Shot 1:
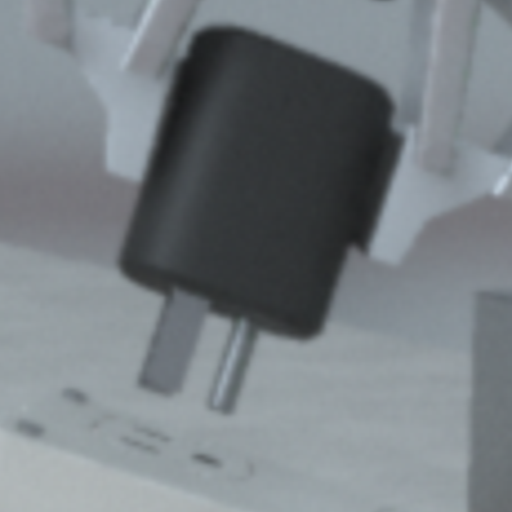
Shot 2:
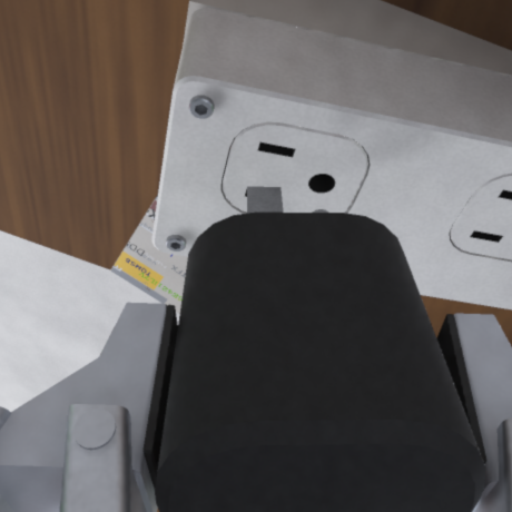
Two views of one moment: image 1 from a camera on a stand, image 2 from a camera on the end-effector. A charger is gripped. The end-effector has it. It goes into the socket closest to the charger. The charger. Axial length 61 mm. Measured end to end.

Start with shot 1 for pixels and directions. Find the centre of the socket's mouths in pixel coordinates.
[174, 448]
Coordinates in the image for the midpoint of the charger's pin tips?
[186, 400]
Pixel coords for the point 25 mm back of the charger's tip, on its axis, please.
[232, 261]
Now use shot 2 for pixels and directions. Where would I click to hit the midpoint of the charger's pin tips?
[289, 218]
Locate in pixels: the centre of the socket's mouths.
[293, 178]
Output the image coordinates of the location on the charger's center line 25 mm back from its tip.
[298, 300]
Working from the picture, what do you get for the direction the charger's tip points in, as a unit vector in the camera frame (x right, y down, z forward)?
[-0.04, -0.53, 0.85]
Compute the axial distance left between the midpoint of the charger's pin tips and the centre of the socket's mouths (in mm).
9
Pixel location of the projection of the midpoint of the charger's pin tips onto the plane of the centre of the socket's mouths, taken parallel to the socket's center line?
[289, 185]
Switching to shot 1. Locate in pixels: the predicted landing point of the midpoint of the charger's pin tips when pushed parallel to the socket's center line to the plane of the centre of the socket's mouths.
[170, 450]
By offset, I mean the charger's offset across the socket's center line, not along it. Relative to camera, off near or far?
Near
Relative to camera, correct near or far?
Far
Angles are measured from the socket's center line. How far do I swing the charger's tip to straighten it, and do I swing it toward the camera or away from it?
15°, away from the camera
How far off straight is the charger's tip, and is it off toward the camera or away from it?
15°, toward the camera
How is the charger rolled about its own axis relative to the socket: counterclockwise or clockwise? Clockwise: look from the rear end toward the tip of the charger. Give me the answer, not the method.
counterclockwise
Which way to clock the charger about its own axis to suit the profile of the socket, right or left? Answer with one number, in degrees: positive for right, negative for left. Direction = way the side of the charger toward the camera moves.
-12
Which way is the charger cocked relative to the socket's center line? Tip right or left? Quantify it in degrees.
1° left
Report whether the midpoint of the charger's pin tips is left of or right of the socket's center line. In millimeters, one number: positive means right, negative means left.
-1
